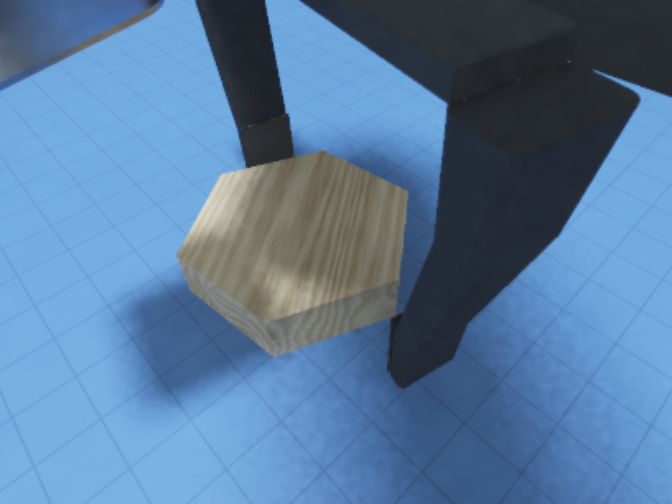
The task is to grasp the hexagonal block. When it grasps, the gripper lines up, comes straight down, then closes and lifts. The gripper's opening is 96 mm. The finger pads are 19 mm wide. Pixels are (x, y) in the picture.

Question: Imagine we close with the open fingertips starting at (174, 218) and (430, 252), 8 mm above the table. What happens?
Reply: It's held firmly, and lifts cleanly.
